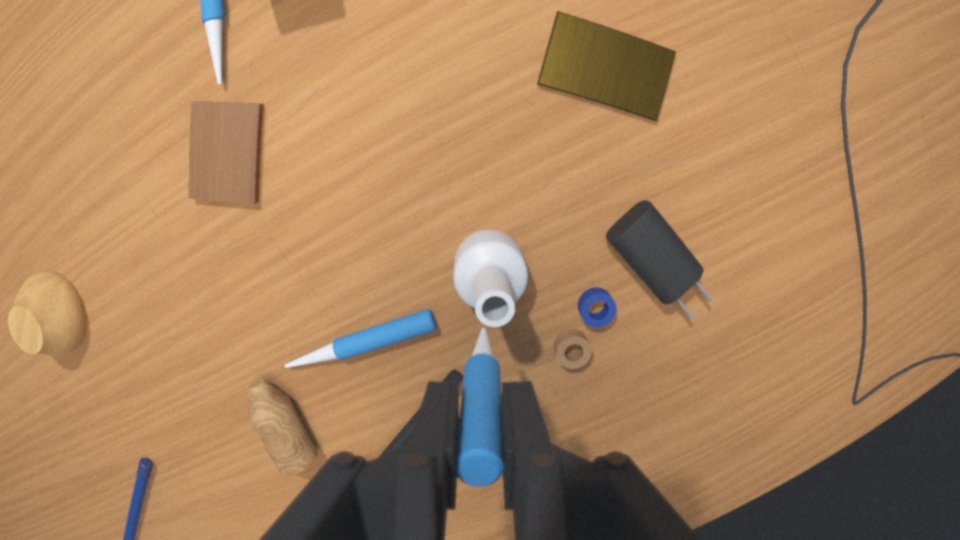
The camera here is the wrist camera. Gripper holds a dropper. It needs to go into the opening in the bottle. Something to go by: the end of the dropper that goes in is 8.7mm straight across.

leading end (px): (483, 330)
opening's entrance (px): (495, 308)
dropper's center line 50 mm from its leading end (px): (481, 399)
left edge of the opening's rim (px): (481, 310)
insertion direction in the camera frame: [-0.02, -0.30, 0.95]
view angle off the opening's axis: 21.7°
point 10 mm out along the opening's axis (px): (496, 319)
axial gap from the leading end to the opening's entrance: 7.3 mm
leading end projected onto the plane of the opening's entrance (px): (483, 322)
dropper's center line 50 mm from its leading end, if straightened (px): (489, 401)
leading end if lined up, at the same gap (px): (496, 316)
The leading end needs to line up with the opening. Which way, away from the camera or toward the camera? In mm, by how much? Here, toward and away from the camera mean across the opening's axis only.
toward, 5.0 mm
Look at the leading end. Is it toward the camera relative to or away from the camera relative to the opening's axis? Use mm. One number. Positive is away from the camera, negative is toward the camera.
5.0
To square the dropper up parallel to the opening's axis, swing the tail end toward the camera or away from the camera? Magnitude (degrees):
away, 1.1°
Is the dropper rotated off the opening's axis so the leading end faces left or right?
right
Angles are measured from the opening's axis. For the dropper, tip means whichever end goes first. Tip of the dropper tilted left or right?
Right
